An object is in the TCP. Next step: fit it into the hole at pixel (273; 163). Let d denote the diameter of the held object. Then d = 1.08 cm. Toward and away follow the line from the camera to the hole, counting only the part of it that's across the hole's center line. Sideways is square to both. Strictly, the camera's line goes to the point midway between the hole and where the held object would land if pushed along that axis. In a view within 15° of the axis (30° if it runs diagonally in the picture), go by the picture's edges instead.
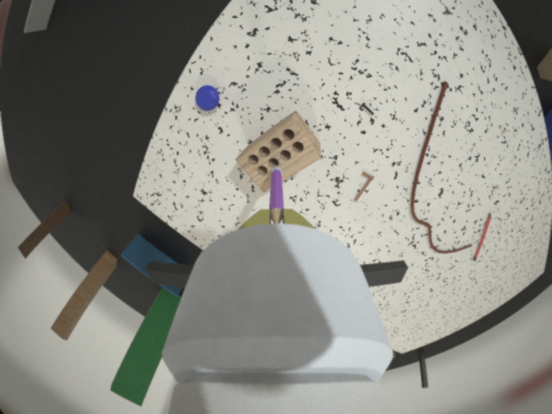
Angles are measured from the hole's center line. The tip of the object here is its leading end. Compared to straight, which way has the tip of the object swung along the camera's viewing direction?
Away from the camera
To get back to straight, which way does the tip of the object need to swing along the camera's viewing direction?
Toward the camera
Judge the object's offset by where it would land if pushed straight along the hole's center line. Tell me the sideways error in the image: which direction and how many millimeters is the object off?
Right, 6 mm
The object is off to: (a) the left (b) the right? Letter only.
b
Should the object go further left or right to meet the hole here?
left
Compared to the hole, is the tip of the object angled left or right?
Left.
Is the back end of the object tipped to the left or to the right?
right
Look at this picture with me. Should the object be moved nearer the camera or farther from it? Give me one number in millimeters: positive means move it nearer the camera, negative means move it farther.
+6 mm
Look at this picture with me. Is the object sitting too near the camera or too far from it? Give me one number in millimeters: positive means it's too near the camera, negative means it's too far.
-6 mm
